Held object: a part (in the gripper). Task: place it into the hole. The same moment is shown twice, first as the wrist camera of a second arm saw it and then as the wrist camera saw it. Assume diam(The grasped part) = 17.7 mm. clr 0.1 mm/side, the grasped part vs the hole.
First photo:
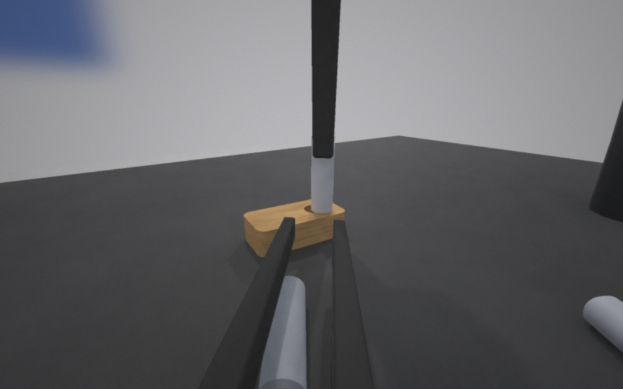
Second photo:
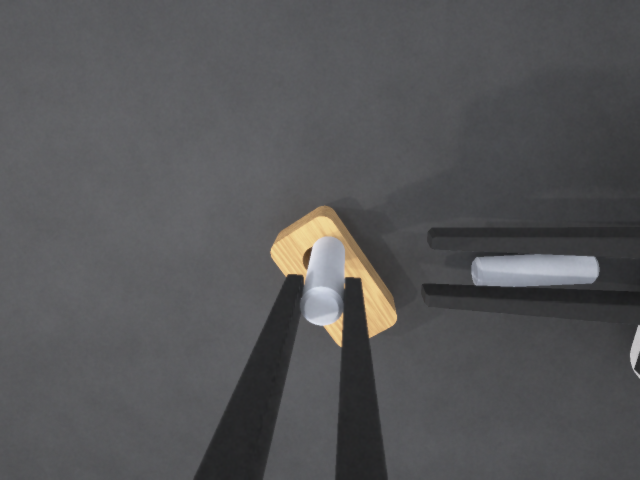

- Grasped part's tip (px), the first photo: (321, 211)
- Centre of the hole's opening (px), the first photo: (314, 208)
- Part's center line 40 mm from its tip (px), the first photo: (322, 163)
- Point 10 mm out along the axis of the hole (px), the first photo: (314, 197)
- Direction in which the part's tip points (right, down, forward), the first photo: [-0.01, 0.94, 0.34]
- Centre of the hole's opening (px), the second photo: (318, 260)
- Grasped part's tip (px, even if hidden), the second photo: (328, 250)
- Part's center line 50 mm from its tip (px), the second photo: (323, 293)
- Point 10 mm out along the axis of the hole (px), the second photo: (317, 268)
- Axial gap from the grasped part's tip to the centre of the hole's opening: 0 mm
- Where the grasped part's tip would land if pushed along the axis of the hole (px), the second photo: (328, 250)
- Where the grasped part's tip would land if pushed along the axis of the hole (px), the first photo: (321, 211)
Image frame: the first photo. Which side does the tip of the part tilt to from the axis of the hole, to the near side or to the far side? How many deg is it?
0 degrees
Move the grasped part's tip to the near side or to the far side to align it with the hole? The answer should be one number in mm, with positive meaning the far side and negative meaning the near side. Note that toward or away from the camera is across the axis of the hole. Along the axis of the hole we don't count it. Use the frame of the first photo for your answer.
6
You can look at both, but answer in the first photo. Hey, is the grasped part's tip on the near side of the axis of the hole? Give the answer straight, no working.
Yes
